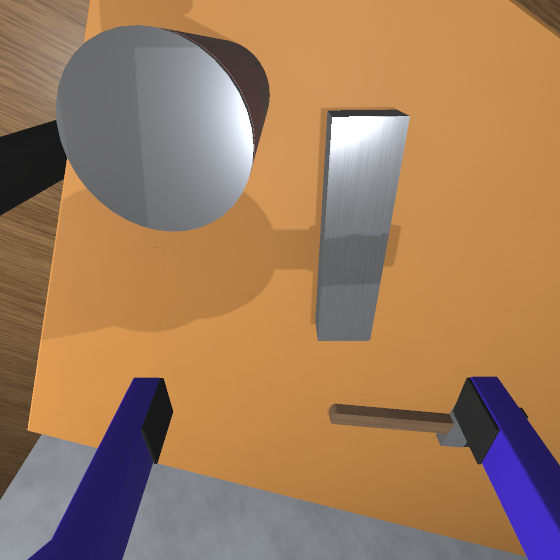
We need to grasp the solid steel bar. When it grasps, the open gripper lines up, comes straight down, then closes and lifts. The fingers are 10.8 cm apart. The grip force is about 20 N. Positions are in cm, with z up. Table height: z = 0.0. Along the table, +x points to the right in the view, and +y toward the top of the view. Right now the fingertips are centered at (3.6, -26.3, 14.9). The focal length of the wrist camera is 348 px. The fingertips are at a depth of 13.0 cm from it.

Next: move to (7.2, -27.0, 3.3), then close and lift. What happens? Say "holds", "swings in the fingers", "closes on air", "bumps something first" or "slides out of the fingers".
closes on air

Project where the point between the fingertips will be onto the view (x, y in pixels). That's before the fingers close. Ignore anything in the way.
(354, 258)

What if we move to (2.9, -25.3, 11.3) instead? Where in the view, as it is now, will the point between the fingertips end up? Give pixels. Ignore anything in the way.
(293, 313)

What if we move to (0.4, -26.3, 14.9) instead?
(227, 393)

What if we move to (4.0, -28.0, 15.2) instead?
(321, 429)

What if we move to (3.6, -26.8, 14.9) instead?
(312, 403)
